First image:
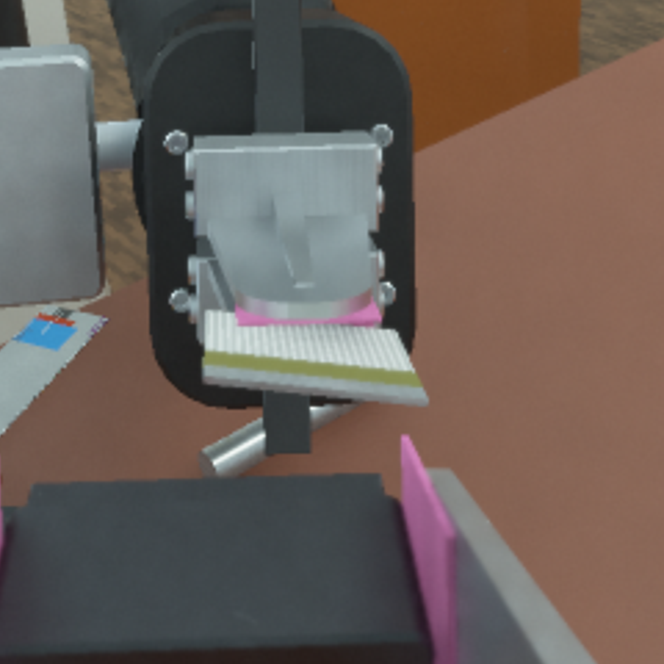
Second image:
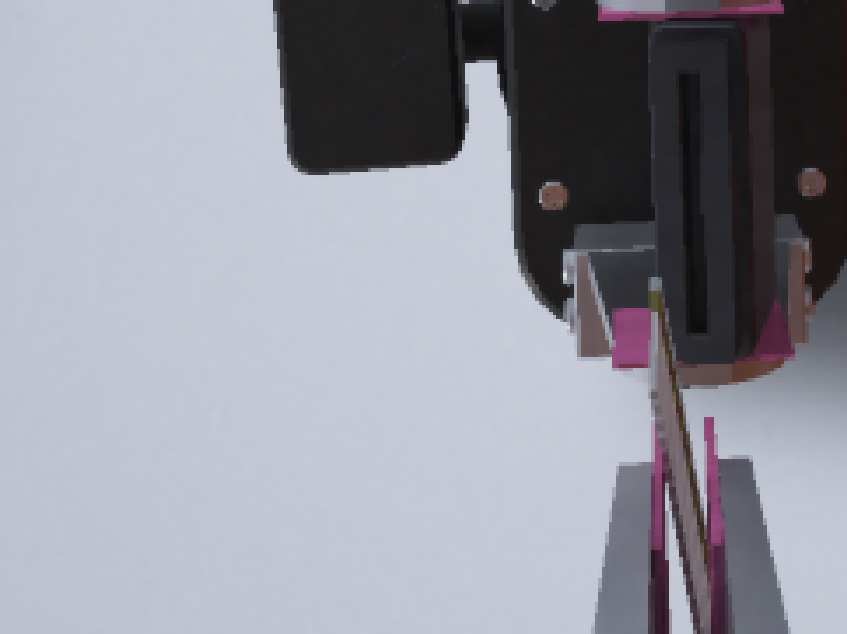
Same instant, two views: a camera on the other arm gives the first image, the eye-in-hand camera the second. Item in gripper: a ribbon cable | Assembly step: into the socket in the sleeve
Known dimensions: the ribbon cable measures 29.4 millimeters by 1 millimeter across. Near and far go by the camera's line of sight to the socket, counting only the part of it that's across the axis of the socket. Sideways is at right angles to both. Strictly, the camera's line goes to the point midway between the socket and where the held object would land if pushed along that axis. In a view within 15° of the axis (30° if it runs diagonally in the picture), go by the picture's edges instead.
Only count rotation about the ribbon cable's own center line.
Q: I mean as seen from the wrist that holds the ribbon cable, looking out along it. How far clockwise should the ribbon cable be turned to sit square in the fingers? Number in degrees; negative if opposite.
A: 8
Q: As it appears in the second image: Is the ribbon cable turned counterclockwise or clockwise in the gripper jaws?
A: Counterclockwise
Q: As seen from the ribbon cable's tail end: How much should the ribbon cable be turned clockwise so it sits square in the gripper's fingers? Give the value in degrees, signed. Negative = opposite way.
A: 8
